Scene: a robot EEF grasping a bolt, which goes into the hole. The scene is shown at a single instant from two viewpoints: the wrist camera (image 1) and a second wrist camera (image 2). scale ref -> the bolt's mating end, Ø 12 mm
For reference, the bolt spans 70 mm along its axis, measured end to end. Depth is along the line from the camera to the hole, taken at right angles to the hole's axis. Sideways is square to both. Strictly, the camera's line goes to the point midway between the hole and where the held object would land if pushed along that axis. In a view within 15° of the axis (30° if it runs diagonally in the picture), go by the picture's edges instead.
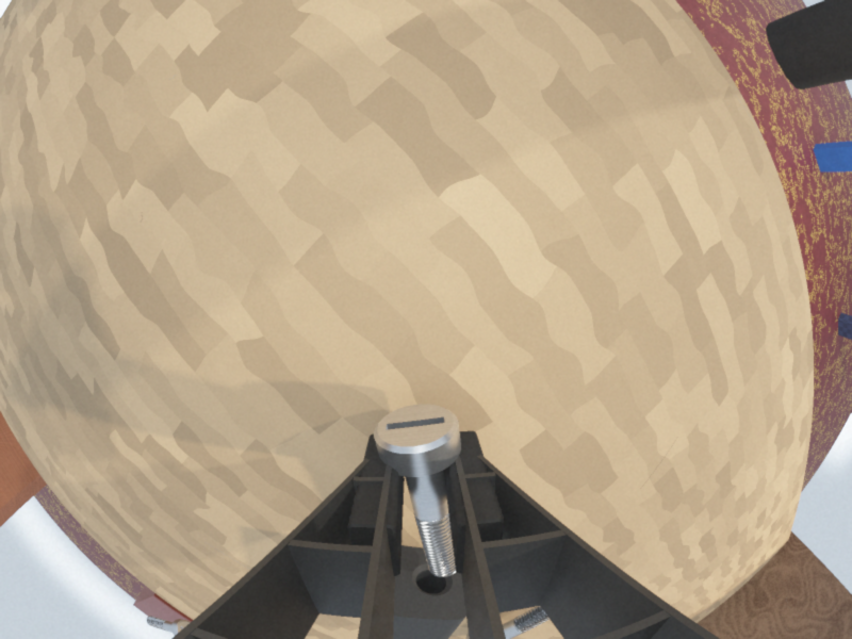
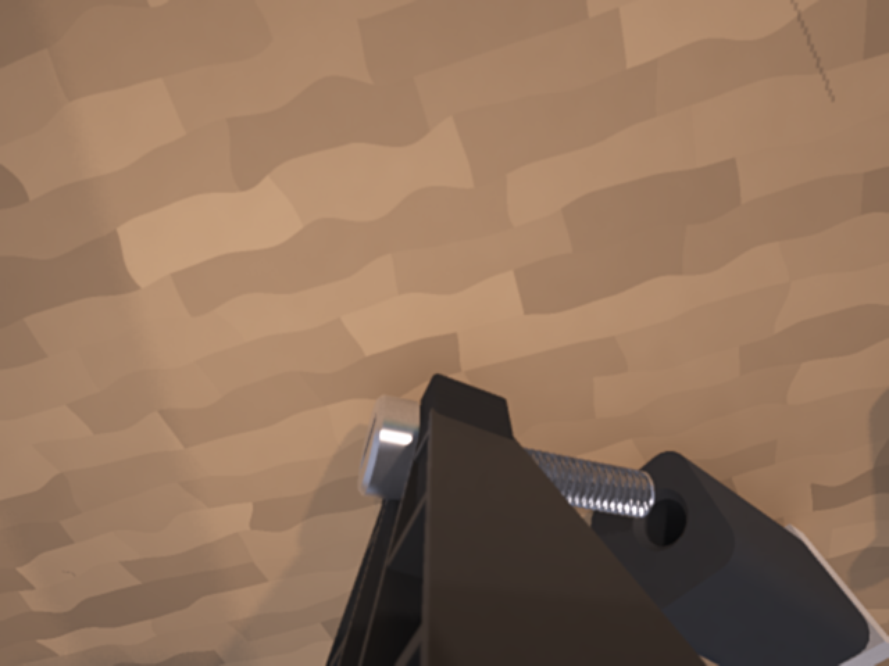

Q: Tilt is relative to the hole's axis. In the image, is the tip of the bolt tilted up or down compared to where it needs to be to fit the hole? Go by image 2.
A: up
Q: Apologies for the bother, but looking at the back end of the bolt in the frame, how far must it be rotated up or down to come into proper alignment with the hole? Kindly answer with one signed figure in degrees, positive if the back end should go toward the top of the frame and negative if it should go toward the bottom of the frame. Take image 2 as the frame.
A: +20°
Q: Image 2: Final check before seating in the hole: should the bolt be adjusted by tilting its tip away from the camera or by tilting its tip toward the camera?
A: It should be adjusted by tilting its tip 8° away from the camera.
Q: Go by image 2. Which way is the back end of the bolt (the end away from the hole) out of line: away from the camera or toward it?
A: Away from the camera
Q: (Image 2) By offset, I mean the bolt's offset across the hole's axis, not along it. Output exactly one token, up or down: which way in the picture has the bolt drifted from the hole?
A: up
